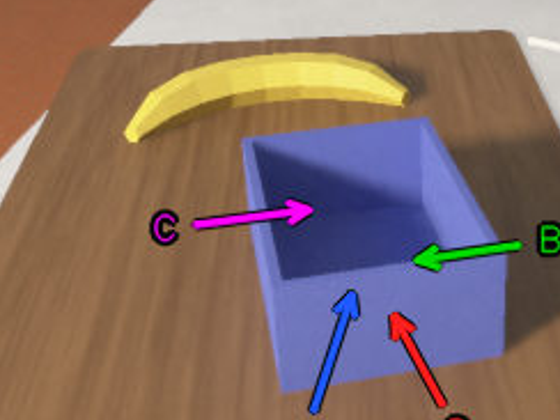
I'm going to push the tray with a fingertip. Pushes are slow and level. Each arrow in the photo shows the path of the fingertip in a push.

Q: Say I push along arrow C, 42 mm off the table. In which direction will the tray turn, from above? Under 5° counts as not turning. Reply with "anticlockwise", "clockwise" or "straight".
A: straight

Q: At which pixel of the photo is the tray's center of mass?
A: [363, 250]

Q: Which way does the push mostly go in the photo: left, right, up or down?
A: right

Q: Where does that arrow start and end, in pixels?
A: From [196, 224] to [308, 209]
